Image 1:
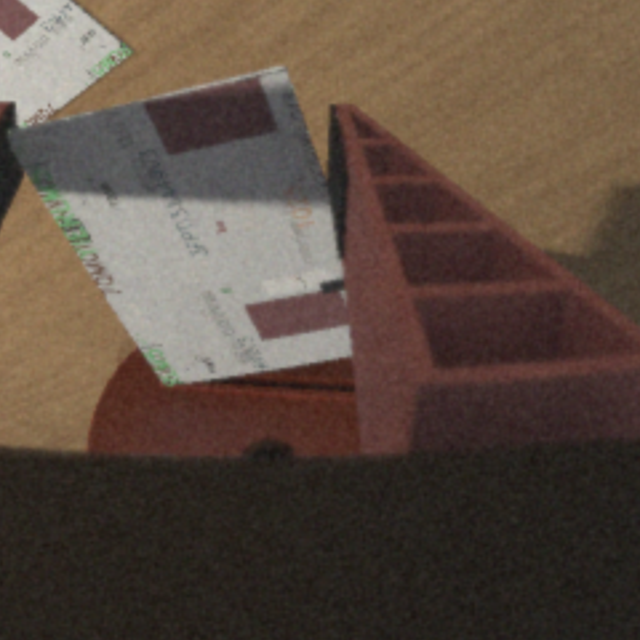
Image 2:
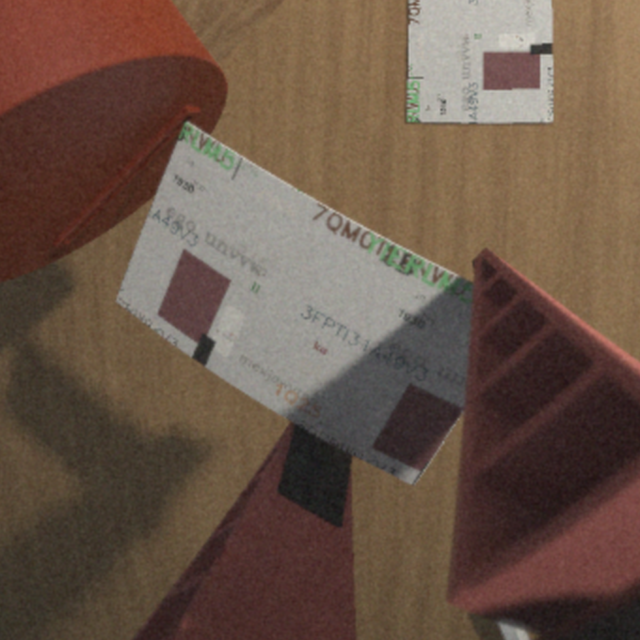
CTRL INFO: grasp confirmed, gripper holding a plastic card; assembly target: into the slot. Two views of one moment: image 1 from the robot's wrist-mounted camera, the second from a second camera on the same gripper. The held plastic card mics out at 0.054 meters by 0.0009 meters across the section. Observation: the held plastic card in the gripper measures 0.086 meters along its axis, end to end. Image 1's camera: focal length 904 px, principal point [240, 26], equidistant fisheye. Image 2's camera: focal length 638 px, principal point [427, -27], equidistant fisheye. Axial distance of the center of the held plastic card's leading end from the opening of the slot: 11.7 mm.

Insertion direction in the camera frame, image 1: [-0.07, 0.81, 0.58]
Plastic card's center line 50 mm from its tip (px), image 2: [321, 330]
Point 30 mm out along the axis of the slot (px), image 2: [190, 281]
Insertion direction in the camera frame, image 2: [-0.67, -0.69, 0.28]
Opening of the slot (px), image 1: [280, 383]
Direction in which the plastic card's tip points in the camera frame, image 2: [-0.89, -0.40, 0.24]
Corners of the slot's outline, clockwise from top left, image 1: [169, 370], [390, 384], [390, 393], [168, 378]
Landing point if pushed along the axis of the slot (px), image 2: [122, 178]
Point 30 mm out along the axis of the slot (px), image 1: [293, 314]
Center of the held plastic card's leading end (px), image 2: [147, 216]
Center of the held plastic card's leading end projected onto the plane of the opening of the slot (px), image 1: [267, 393]
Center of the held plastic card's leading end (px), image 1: [272, 368]
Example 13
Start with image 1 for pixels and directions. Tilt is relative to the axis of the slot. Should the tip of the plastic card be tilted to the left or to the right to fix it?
The tip should be tilted to the left.
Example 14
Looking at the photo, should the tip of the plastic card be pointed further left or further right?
It should be pointed further left.
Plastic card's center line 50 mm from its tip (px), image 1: [203, 234]
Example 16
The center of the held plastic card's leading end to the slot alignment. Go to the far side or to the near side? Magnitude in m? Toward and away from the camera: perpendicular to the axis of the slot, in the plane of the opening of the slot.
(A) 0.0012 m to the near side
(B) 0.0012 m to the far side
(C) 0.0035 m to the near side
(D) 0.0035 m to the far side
D
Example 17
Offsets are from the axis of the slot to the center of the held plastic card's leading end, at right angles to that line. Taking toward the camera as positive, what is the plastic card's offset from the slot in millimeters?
3.5 mm
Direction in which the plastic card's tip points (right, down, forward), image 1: [0.30, 0.79, 0.54]
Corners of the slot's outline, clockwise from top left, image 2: [187, 116], [193, 116], [69, 242], [63, 243]
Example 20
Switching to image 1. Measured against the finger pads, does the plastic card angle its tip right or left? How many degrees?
Right, 17.0°
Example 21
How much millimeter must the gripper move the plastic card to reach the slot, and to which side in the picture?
2.6 mm to the right
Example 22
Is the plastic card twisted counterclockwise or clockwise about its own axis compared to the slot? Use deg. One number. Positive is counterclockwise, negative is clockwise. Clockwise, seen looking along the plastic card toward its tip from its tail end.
+2.2
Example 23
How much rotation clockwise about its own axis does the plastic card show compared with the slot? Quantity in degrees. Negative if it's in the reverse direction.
-2.2
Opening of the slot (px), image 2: [122, 184]
